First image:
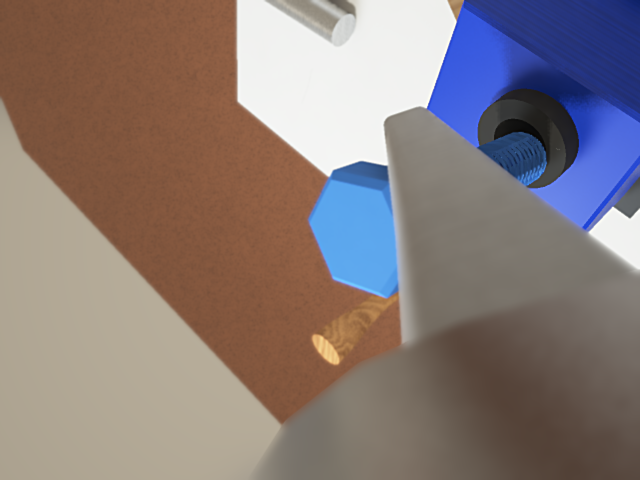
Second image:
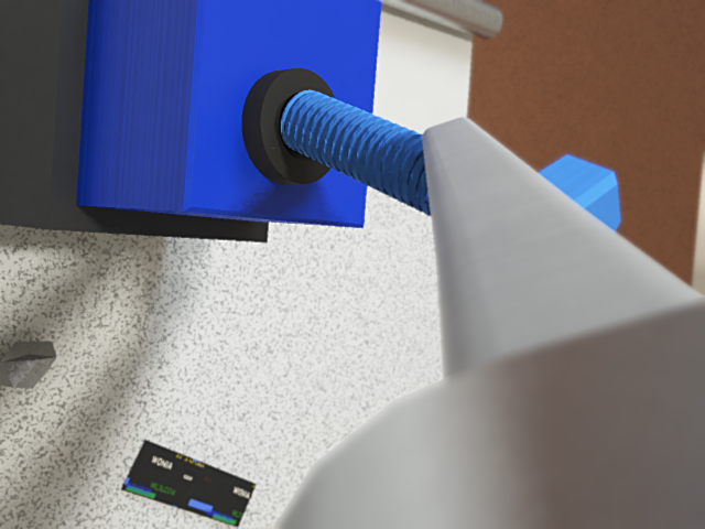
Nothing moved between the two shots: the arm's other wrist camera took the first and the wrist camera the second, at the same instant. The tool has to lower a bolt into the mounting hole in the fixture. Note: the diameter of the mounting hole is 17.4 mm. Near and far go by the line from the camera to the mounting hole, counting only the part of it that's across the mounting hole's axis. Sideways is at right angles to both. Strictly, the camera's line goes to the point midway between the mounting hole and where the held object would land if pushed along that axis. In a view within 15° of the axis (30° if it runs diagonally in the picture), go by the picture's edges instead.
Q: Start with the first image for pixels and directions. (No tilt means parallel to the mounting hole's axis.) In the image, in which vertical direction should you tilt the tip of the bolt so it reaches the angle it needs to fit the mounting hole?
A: Up

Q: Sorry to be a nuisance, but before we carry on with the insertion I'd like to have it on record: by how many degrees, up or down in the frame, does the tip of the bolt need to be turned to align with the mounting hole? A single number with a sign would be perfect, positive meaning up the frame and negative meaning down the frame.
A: +7°

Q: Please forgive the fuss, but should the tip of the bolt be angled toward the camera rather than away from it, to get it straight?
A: Yes

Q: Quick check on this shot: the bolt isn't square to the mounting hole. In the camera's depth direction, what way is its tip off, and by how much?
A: Away from the camera, 19°

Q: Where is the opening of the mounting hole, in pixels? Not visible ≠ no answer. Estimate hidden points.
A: (519, 145)

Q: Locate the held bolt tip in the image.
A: (521, 158)

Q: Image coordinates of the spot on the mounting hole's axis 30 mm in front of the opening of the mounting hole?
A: (458, 196)

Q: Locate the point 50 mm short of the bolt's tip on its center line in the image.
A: (431, 200)

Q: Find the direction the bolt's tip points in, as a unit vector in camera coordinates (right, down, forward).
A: [0.65, -0.29, 0.70]

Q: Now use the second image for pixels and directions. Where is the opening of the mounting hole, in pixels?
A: (303, 126)

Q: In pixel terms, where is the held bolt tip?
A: (302, 119)

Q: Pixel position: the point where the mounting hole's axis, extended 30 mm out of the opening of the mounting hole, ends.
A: (396, 120)

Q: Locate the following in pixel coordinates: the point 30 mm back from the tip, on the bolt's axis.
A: (391, 159)

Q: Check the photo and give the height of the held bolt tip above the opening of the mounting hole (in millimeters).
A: 2.6 mm

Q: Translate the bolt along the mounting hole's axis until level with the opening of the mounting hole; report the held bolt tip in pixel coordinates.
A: (295, 120)

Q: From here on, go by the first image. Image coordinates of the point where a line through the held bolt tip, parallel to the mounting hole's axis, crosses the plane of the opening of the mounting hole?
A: (526, 153)
